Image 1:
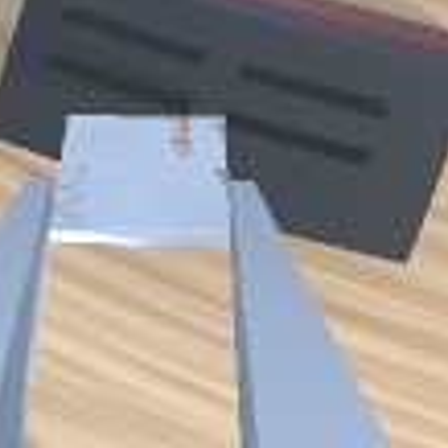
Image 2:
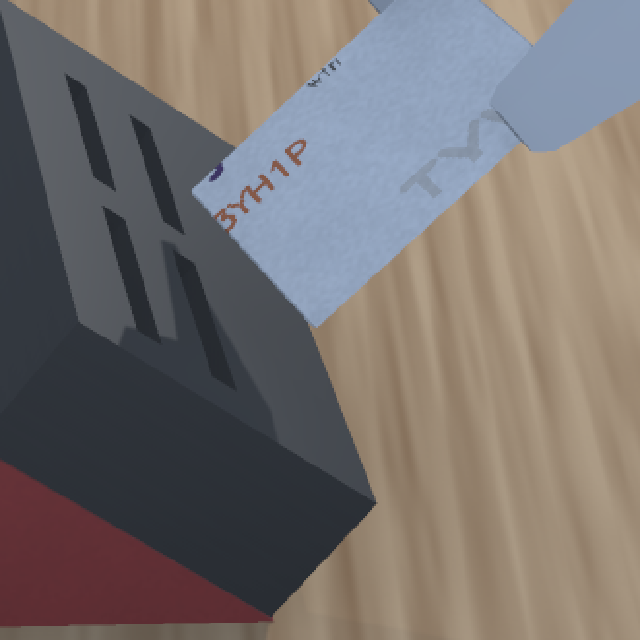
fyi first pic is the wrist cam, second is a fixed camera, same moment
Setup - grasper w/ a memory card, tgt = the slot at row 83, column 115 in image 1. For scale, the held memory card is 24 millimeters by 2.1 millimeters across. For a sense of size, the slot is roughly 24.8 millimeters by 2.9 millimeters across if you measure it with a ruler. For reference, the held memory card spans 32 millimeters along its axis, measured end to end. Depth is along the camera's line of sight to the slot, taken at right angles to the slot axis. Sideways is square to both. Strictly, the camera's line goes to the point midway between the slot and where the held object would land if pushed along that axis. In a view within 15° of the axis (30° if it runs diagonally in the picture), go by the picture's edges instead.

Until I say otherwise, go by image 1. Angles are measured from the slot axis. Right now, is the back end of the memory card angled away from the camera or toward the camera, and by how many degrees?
Away from the camera, 10 degrees
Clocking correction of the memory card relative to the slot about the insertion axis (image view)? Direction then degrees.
CW 16 deg
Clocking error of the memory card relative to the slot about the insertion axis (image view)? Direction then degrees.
CCW 16 deg
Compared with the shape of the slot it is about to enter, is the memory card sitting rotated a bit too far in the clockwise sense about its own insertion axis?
No
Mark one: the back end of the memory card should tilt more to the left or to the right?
left
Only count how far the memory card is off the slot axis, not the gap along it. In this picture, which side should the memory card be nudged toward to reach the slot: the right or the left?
It should be nudged toward the left.
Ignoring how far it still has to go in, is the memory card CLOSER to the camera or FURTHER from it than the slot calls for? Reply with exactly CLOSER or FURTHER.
FURTHER
